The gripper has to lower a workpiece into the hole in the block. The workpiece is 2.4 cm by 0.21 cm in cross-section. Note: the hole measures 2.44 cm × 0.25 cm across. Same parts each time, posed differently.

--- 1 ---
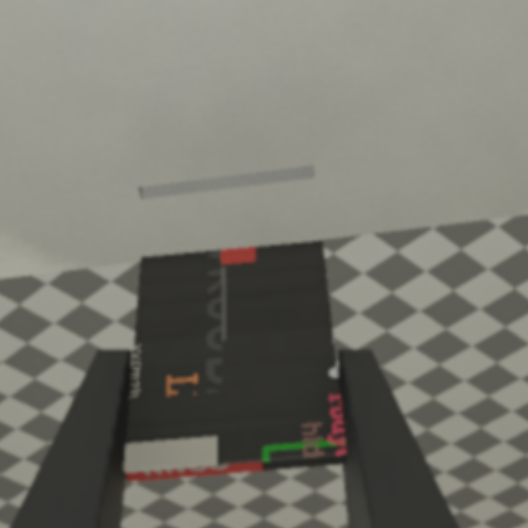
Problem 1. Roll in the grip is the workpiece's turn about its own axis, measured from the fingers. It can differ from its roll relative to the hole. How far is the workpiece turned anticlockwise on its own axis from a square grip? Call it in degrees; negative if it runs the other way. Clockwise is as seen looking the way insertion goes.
+7

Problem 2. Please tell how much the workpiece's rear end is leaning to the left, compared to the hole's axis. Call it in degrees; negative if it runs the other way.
+1

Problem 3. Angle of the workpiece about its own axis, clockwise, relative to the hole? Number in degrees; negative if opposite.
+1

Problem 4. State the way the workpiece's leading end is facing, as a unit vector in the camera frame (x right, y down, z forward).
[-0.01, -0.58, 0.81]

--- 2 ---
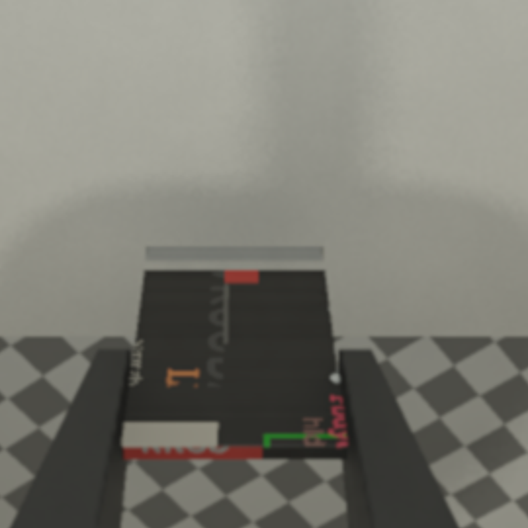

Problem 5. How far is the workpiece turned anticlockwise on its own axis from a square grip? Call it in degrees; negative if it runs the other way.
0

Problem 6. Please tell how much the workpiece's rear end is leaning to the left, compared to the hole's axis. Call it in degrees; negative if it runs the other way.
0

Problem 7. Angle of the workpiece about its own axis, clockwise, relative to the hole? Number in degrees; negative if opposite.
0

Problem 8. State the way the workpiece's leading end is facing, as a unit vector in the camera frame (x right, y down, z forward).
[0.00, -0.41, 0.91]

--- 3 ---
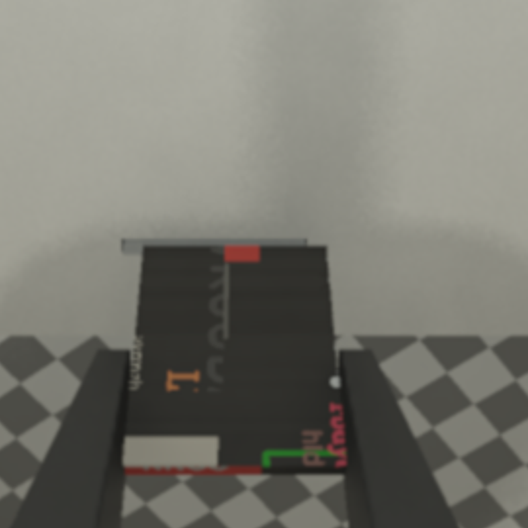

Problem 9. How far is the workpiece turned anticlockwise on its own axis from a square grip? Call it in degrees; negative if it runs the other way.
0

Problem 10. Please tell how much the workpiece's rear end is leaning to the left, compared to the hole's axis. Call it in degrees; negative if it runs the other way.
0

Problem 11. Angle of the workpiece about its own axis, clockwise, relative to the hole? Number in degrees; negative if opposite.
0

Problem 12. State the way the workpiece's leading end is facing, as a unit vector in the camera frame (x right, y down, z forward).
[0.00, -0.61, 0.79]

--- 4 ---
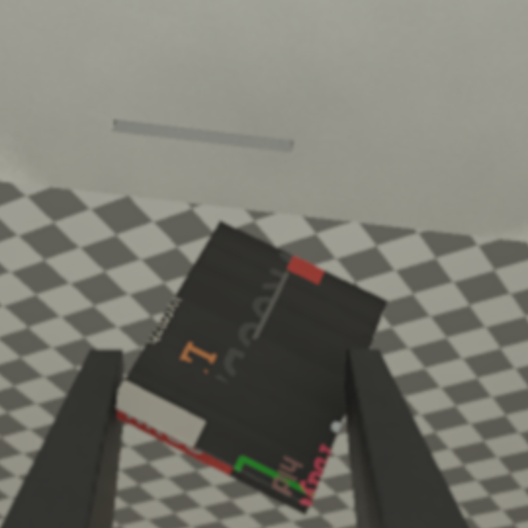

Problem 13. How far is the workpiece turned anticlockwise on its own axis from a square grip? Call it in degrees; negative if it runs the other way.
-15

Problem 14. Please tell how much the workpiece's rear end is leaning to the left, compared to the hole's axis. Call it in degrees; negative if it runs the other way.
+19

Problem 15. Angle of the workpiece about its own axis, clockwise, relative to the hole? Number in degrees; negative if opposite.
+6

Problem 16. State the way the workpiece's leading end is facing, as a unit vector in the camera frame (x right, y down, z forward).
[0.37, -0.52, 0.77]

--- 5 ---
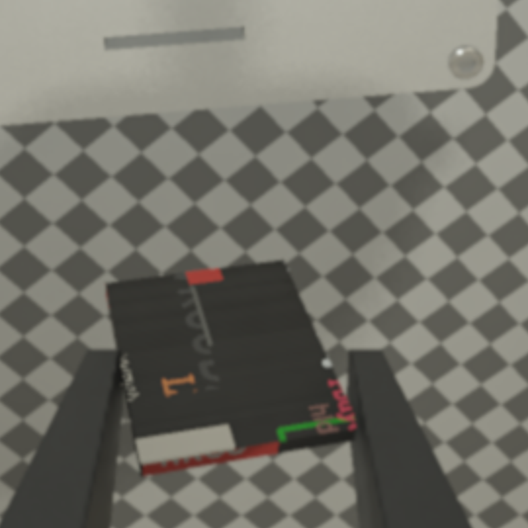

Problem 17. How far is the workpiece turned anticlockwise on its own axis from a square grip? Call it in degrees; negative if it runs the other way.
0

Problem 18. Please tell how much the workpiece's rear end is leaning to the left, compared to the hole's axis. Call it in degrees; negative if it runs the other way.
-8

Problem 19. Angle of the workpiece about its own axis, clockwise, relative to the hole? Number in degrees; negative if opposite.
+3

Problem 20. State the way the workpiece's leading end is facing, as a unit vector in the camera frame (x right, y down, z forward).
[-0.22, -0.41, 0.88]

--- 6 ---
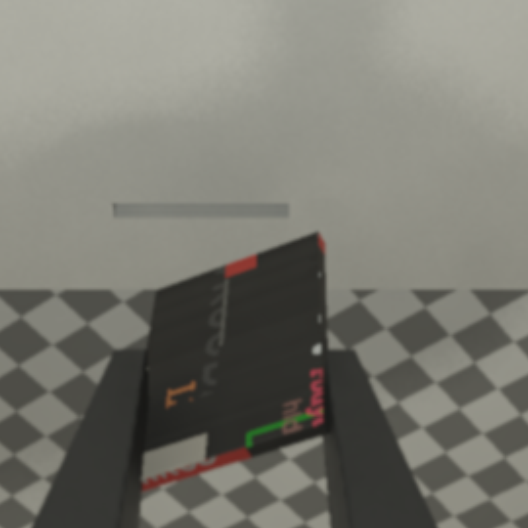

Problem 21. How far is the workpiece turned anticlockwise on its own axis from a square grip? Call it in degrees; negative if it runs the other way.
+27

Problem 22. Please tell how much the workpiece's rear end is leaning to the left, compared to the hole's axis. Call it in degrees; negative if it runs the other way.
+3

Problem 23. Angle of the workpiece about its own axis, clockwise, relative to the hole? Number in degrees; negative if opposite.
-27

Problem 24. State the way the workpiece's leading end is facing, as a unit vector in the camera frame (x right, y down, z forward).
[0.05, -0.49, 0.87]

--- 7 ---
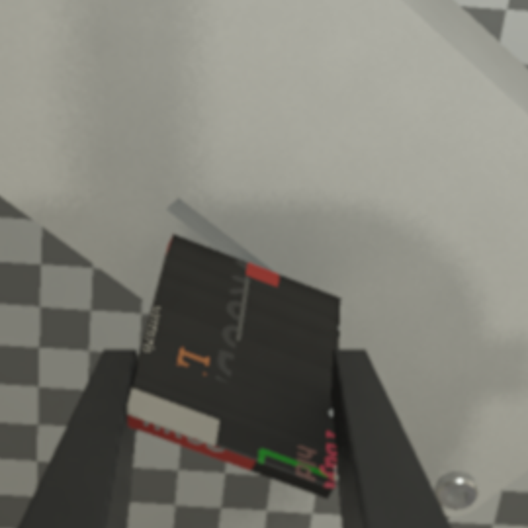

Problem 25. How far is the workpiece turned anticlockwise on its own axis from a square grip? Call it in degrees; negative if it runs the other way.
-21

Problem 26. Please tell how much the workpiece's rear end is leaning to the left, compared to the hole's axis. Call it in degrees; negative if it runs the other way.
+7

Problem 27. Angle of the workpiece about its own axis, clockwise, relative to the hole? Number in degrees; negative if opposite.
-21

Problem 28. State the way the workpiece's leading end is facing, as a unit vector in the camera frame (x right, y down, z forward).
[0.11, -0.46, 0.88]

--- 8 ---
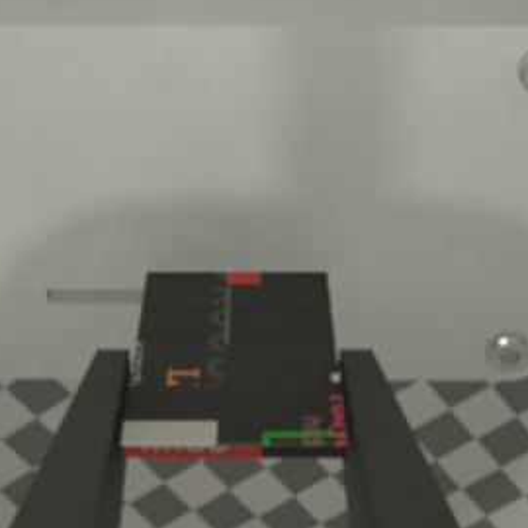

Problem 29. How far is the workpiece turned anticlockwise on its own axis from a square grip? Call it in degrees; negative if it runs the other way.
+1

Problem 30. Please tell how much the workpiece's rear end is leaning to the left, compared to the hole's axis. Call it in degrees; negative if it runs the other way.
+1

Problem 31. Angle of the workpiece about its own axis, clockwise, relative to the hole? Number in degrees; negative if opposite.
-1

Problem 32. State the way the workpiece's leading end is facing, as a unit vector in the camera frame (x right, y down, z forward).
[0.01, -0.40, 0.92]
